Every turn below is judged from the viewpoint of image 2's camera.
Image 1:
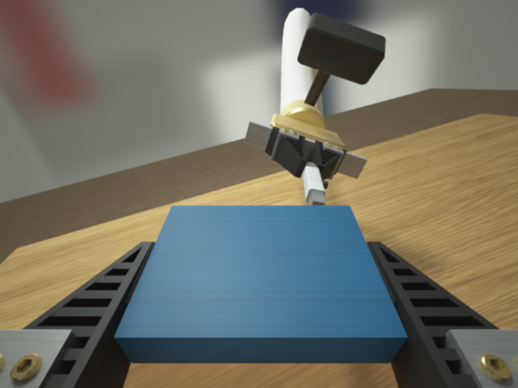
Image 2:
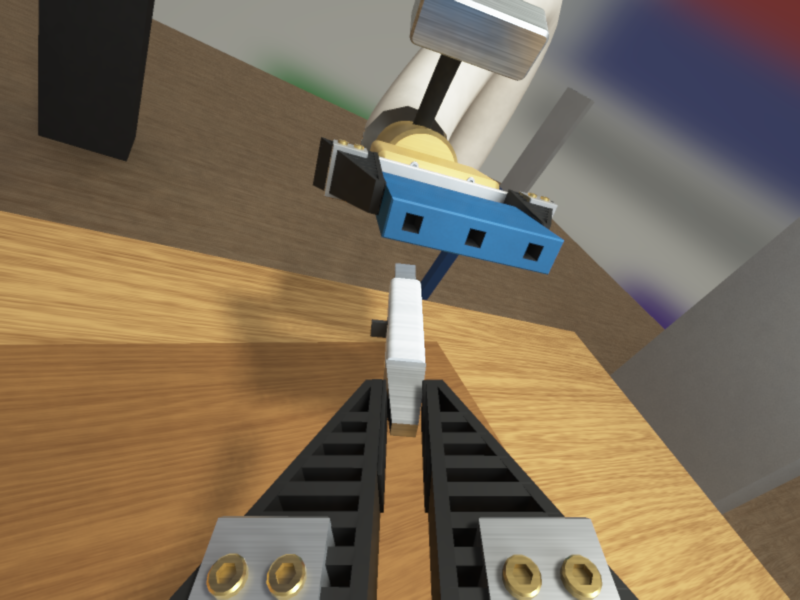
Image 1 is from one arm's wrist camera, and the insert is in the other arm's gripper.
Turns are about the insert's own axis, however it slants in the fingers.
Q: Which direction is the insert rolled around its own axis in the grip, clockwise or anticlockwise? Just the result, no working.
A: clockwise
